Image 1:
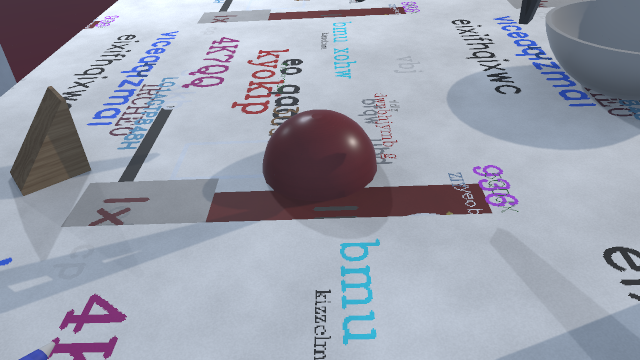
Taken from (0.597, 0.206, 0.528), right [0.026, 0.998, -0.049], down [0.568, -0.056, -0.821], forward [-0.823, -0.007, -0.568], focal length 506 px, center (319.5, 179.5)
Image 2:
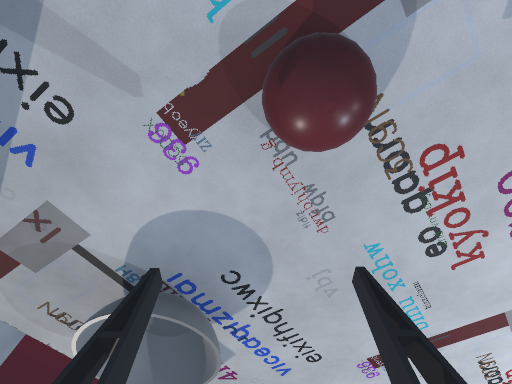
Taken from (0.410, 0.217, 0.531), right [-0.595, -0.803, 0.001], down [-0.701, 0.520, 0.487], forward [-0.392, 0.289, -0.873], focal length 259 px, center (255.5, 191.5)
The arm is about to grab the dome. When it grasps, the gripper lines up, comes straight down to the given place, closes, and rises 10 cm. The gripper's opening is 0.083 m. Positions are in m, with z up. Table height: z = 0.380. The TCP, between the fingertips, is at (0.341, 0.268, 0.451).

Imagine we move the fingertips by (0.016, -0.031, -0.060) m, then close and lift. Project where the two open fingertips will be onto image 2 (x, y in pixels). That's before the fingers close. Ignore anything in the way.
(211, 156) and (355, 155)

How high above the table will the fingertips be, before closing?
0.010 m

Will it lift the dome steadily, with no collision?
No.
